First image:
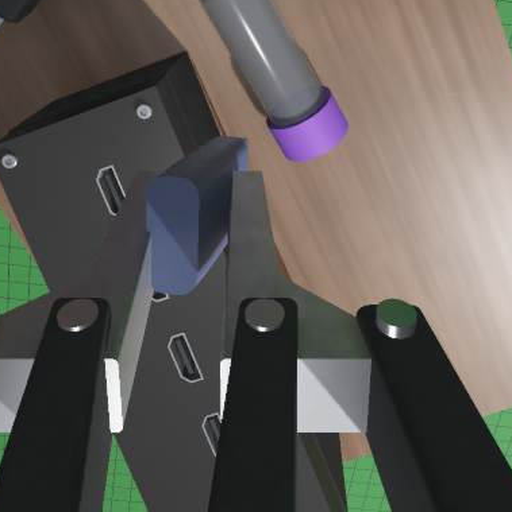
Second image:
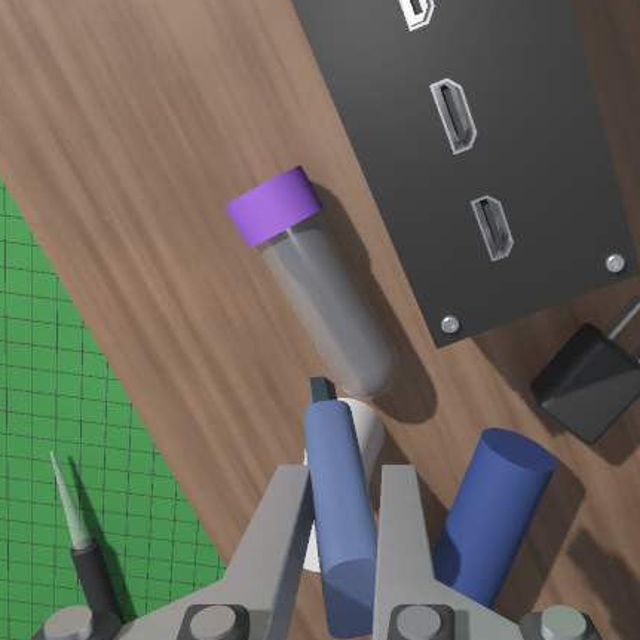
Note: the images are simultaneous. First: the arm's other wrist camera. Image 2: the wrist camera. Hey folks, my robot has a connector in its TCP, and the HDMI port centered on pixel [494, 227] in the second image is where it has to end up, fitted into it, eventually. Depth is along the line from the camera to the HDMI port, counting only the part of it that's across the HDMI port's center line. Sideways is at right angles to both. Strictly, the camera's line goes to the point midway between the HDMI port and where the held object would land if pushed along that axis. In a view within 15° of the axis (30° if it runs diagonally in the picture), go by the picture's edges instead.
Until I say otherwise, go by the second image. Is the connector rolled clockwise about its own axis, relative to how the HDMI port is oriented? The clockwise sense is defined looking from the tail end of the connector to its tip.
Yes
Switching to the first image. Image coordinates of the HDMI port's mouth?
[113, 193]
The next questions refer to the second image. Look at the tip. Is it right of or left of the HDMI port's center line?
Left
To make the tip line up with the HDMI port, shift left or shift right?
Right
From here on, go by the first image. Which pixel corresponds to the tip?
[237, 169]
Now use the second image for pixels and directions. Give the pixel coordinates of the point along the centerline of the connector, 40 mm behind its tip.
[353, 588]
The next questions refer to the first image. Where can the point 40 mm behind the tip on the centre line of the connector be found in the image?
[176, 231]
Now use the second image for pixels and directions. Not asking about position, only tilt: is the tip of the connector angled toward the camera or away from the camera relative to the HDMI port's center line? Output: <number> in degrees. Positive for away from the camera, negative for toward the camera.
-9
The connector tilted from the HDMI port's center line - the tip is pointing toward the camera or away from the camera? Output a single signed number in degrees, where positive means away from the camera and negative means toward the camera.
-9
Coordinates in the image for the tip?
[323, 404]
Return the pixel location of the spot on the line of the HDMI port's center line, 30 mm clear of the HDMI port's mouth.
[522, 274]
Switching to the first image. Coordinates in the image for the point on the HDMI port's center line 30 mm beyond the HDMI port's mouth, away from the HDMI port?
[77, 245]
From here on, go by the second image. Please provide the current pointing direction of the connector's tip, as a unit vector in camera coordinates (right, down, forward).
[-0.21, -0.51, 0.83]
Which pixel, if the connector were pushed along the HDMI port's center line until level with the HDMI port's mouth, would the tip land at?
[331, 319]
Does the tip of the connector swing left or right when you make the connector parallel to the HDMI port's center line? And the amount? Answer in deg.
Right, 7°
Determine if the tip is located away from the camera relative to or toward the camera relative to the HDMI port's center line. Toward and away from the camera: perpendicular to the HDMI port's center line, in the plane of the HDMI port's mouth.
Away
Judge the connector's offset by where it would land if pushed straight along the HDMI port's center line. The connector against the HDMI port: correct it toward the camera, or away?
toward the camera
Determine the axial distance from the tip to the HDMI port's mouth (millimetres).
38.0 mm
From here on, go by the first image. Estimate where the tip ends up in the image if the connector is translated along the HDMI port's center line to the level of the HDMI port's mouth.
[248, 119]
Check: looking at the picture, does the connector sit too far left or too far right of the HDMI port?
Too far right
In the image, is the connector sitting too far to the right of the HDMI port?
Yes
